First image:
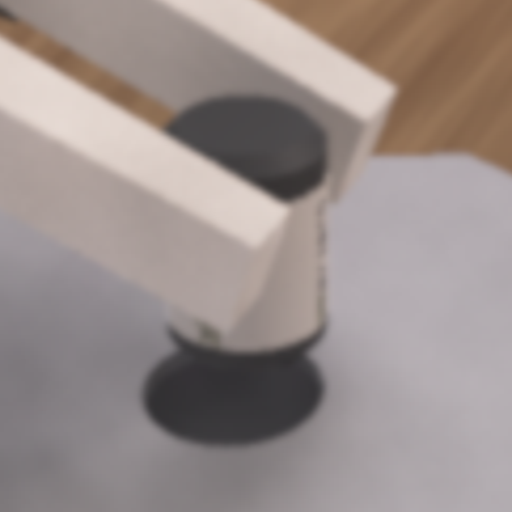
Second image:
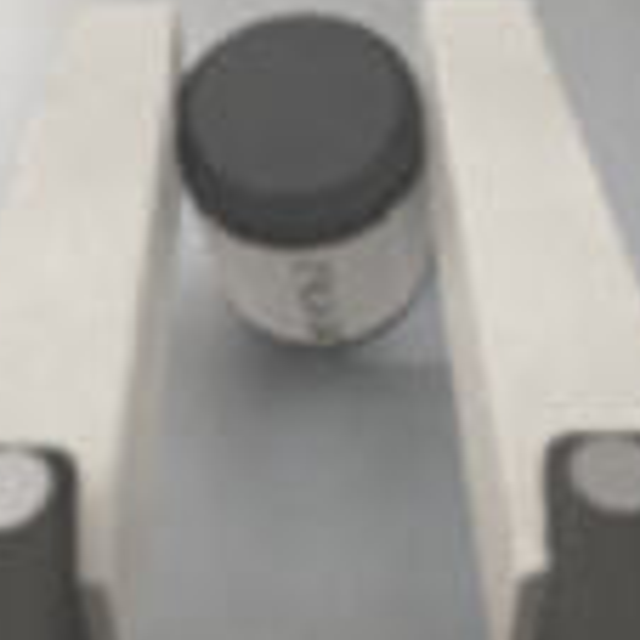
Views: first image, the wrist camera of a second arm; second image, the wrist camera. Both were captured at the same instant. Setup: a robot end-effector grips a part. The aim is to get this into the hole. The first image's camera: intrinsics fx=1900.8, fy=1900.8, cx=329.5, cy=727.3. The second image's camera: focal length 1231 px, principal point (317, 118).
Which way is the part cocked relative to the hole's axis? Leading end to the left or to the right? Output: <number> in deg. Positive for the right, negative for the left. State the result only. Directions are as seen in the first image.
-3
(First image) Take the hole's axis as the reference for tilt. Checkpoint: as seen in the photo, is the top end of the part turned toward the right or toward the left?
right
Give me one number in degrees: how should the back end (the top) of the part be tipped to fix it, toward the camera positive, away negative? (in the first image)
+4°
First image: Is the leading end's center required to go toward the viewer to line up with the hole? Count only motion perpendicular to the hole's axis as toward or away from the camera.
yes
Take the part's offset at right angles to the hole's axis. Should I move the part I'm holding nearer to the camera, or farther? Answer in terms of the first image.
I should move it nearer.
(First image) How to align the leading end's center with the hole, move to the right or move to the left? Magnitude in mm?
left, 2 mm
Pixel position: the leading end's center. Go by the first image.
(247, 338)
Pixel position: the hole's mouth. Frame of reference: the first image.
(233, 389)
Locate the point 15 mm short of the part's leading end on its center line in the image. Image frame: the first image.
(244, 230)
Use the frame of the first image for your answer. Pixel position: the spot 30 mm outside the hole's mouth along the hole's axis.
(214, 177)
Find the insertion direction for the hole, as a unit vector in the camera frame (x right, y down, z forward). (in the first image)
[0.03, 0.68, 0.73]
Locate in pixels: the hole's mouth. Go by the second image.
(398, 256)
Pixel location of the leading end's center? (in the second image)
(326, 260)
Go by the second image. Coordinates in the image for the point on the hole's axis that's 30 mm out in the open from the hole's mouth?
(418, 92)
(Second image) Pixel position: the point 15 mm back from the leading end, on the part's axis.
(310, 186)
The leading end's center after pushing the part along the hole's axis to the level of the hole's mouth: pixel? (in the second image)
(325, 271)
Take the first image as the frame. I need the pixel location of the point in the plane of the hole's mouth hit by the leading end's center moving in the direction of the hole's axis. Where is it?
(248, 355)
